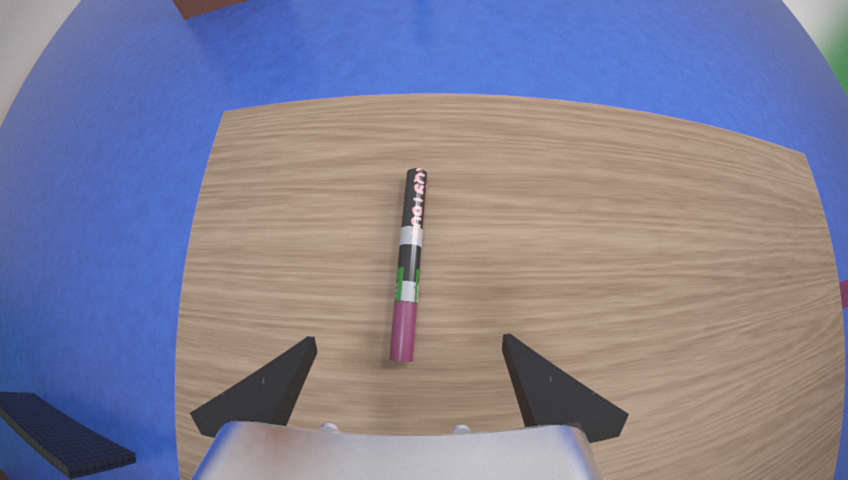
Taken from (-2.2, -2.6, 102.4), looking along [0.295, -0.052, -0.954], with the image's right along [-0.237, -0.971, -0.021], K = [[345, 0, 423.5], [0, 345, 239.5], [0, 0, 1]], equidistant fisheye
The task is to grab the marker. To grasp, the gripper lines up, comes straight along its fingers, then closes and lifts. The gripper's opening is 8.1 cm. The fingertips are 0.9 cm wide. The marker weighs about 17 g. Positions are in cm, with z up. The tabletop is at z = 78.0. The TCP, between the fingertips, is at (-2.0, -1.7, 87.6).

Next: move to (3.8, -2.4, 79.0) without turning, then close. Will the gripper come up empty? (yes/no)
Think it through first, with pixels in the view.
Open fingertips: (350, 263) and (465, 261)
Their height above the table: 1.0 cm
Way in: clear.
The fingers overlap it by 1.1 cm from their tips.
Width at the pads: 1.5 cm
Once gripped, the pads press on it about 5° from head-on.
Weight: about 17 g
Center of mass: (409, 261)
The pads can hold that.
Answer: no

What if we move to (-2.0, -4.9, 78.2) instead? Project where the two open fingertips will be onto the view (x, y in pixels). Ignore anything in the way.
(403, 335) and (518, 330)

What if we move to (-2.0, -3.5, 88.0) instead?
(354, 335) and (544, 329)
